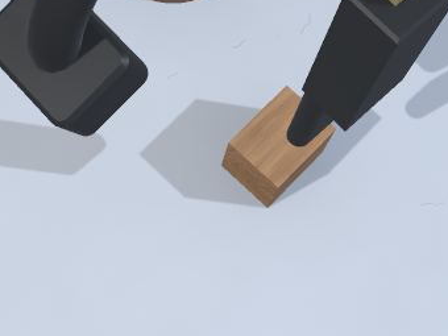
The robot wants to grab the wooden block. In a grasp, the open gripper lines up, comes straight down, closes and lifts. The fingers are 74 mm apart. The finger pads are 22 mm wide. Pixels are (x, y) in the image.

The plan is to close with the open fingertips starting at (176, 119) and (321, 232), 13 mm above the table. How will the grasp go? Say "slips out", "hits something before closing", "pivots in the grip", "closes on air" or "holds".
holds
